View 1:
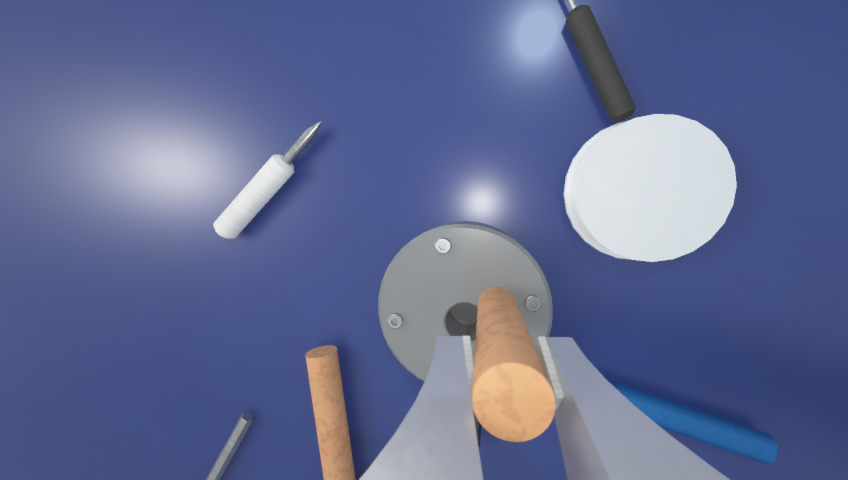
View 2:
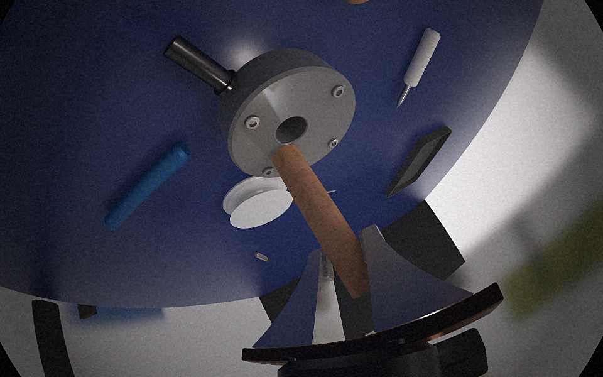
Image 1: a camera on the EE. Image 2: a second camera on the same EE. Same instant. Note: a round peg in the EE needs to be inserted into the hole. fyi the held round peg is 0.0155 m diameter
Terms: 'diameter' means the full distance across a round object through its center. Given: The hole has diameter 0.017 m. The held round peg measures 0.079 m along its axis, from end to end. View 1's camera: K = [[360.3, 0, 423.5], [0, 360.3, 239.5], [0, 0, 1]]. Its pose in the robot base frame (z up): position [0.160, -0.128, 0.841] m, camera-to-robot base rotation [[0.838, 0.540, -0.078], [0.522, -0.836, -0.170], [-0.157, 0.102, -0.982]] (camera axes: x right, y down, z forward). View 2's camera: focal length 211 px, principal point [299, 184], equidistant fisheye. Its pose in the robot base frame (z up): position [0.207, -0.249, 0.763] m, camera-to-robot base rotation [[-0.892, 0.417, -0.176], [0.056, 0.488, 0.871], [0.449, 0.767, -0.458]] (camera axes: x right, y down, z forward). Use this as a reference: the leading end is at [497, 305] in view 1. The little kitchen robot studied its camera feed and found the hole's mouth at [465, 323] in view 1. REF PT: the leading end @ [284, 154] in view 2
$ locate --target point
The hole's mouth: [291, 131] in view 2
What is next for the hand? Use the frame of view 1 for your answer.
Swing the round peg's tail end 3° farther from the camera, pivoting on its leading end. Move the round peg 13 mm left and 8 mm farther from the camera. Then slide it straight in.
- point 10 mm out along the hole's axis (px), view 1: [464, 331]
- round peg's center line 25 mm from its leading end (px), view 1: [500, 323]
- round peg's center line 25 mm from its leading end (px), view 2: [307, 191]
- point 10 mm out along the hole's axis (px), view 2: [301, 144]
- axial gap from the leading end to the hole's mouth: 1 mm
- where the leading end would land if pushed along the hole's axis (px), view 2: [283, 153]
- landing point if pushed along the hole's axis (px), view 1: [497, 304]

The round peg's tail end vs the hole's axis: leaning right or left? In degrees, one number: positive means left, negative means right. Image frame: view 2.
-1

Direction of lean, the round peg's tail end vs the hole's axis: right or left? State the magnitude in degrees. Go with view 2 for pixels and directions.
1° right
